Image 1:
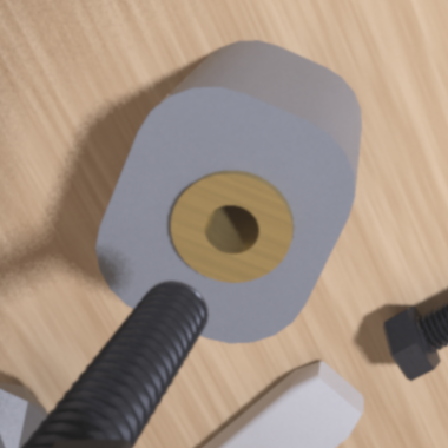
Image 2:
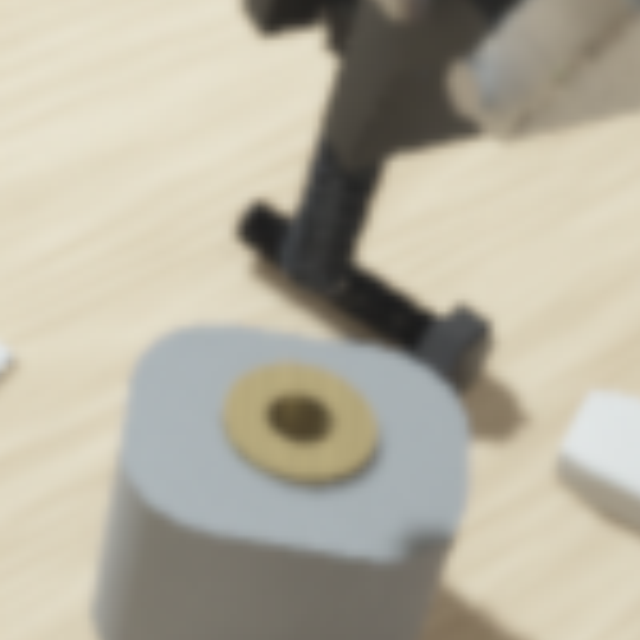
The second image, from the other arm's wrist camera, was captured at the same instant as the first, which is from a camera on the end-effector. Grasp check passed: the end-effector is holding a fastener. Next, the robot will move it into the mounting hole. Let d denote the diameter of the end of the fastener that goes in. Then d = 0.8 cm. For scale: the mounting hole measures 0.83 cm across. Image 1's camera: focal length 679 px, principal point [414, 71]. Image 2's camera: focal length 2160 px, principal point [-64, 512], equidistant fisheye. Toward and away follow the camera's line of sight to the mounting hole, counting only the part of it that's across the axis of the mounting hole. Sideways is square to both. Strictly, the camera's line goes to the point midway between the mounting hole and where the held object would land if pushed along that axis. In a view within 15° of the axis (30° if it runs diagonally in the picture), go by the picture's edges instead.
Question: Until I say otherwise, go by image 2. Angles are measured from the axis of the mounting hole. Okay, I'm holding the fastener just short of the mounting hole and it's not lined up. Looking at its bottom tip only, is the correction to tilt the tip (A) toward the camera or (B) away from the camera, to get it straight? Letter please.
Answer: A
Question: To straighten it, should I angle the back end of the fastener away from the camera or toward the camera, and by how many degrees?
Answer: Away from the camera, 6 degrees
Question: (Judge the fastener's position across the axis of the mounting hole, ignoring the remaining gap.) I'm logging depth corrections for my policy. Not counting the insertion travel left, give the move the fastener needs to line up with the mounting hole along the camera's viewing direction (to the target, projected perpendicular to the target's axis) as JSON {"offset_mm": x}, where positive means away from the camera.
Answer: {"offset_mm": 2}
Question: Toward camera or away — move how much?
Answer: 2 mm away from the camera.
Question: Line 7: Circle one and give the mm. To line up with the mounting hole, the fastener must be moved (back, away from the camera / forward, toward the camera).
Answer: Back, away from the camera, 2 mm
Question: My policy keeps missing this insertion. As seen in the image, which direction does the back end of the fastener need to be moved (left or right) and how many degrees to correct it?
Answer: Left, 3 degrees
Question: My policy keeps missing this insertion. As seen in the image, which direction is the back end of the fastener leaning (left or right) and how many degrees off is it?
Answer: Right, 3 degrees
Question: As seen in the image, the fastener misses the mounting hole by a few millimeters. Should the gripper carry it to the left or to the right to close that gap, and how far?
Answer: To the right, 3 mm
